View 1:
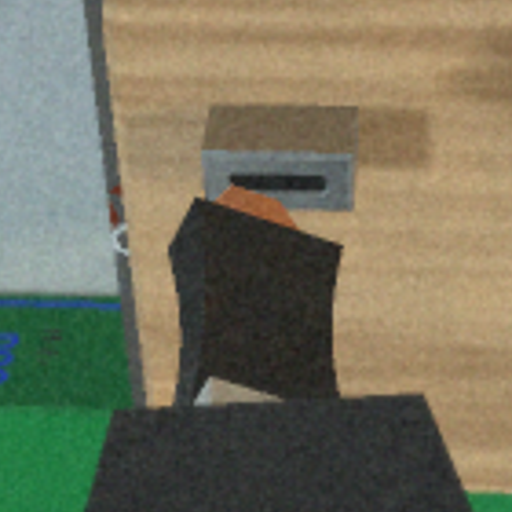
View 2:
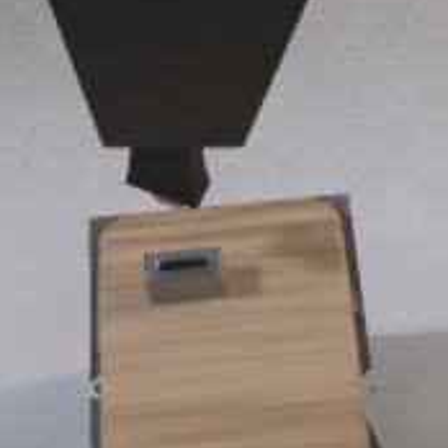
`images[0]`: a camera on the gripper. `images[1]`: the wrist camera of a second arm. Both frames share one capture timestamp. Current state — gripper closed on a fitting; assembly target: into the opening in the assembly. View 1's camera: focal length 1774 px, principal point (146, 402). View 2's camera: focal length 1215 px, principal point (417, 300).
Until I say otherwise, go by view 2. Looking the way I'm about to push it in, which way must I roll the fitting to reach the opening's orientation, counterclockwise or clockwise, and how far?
Counterclockwise, 26°.
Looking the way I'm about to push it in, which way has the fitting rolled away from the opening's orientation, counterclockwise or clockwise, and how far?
Clockwise, 26°.
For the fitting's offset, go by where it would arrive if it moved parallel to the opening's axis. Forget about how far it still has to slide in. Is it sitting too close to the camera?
No
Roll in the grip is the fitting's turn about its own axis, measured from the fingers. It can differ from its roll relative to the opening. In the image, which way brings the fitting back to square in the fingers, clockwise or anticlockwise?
anticlockwise
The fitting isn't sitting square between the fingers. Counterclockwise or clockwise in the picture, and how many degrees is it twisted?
Clockwise, 26°
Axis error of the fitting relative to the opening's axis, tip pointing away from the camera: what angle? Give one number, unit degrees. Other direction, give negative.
+3
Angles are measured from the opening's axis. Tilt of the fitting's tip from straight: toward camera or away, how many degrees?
Away, 3°
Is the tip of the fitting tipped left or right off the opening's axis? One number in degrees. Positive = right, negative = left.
-6
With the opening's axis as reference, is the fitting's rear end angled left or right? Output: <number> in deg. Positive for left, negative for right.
-6
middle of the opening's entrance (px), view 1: (277, 184)
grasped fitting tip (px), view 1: (254, 196)
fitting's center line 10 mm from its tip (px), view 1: (255, 298)
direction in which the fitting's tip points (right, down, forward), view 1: [0.04, -0.72, 0.69]
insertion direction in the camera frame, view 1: [0.15, -0.70, 0.70]
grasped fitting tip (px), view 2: (169, 204)
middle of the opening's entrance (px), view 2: (182, 263)
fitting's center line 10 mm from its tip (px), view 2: (167, 162)
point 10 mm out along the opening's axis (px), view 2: (172, 225)
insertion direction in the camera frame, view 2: [-0.03, 0.49, 0.87]
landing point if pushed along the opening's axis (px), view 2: (177, 234)
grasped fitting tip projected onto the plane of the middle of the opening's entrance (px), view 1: (266, 126)
